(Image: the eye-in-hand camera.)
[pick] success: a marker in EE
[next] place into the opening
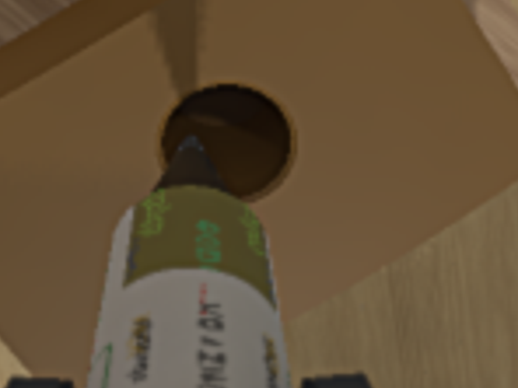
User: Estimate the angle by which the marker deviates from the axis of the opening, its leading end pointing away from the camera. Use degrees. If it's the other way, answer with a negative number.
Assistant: 0
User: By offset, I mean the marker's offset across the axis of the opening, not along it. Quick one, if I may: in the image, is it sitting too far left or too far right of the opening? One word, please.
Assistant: left
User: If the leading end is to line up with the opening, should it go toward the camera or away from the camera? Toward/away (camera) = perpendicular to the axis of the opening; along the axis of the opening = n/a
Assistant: away
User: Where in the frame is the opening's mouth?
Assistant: [226, 145]
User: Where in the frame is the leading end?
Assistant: [191, 140]
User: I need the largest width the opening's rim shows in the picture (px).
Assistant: 130 px
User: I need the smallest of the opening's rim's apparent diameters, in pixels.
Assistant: 116 px
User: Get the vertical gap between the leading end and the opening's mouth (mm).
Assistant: 3.6 mm
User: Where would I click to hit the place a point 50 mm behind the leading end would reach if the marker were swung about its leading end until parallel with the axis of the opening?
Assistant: [189, 296]
